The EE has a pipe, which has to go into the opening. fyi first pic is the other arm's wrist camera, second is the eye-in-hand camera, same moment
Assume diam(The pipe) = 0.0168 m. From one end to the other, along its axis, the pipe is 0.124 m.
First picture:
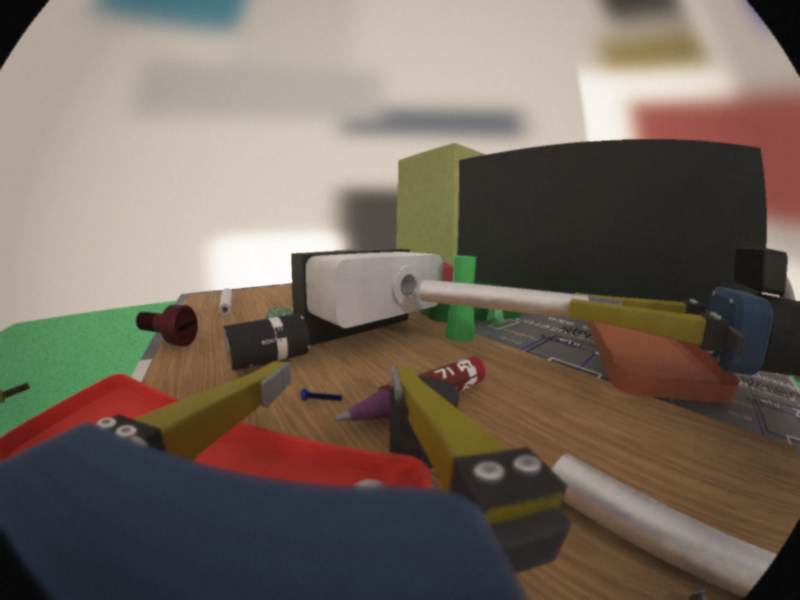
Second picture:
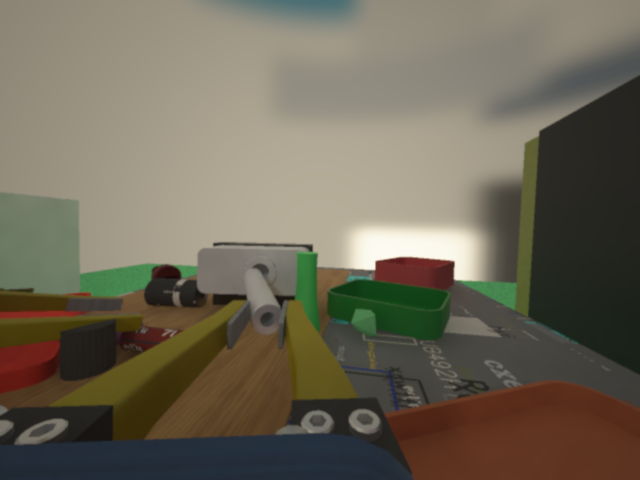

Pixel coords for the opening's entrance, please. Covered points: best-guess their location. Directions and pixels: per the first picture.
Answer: (408, 285)
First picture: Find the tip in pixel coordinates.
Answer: (423, 290)
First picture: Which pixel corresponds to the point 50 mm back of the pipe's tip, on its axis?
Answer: (486, 296)
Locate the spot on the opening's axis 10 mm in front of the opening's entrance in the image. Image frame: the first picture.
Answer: (418, 287)
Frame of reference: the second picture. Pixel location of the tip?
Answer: (253, 276)
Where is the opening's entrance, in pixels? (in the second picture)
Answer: (260, 272)
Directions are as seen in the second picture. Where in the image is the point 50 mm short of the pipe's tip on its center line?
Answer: (256, 287)
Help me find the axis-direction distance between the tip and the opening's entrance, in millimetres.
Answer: 18 mm
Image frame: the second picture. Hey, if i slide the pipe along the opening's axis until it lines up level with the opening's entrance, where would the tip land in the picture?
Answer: (257, 273)
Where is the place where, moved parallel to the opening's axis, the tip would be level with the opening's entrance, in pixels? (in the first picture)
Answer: (406, 287)
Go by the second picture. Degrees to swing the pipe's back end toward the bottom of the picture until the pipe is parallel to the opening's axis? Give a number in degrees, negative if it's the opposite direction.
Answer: 0.1
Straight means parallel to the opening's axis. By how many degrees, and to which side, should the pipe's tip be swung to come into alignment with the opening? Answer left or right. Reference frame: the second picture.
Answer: 18.3 degrees, right
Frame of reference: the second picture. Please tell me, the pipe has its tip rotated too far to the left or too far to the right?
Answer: Too far to the left.
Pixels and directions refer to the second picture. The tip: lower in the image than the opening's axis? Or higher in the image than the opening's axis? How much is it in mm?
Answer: lower, 1 mm
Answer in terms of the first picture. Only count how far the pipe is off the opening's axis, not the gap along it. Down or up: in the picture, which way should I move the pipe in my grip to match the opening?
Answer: up
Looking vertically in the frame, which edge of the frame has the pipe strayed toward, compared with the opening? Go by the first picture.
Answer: The bottom edge
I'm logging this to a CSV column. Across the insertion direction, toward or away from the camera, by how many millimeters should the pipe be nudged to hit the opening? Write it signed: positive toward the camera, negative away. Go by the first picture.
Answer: -2
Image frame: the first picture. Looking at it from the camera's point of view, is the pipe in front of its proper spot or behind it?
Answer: front
